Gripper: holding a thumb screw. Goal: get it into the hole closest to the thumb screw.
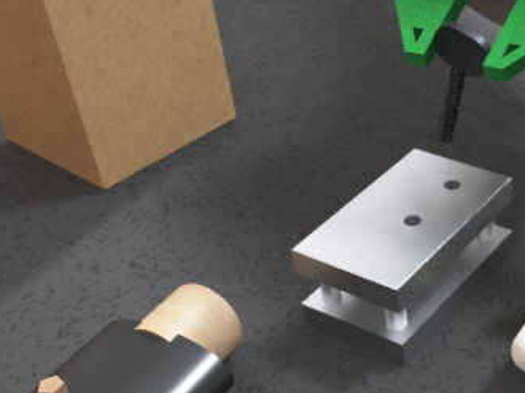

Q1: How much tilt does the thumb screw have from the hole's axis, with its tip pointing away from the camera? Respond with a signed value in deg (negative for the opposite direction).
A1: +16
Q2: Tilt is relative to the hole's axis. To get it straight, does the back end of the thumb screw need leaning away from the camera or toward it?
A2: Away from the camera
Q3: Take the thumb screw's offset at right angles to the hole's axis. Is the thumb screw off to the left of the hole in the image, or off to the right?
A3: It's off to the left.
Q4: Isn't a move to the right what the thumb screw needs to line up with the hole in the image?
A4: Yes
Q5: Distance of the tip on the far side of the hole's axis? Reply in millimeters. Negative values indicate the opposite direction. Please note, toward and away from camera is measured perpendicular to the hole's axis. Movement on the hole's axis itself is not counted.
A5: +3.0
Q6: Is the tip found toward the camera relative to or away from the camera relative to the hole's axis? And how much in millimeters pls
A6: 3.0 mm away
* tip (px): (444, 138)
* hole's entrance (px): (452, 184)
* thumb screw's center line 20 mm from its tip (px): (457, 80)
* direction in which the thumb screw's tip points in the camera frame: [-0.16, 0.56, 0.81]
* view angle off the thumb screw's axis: 44°
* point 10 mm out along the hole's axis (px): (450, 151)
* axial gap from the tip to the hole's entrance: 12.0 mm
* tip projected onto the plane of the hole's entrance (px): (446, 178)
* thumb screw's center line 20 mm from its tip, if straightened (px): (440, 66)
